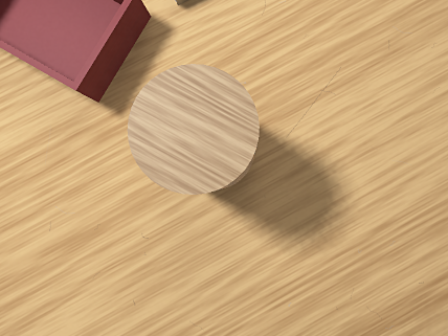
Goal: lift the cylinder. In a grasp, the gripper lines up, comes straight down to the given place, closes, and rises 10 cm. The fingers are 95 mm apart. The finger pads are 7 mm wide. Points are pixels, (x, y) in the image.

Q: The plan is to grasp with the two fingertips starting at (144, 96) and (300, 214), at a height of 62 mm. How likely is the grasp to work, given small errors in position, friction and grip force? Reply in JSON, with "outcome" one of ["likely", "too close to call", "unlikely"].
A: {"outcome": "likely"}
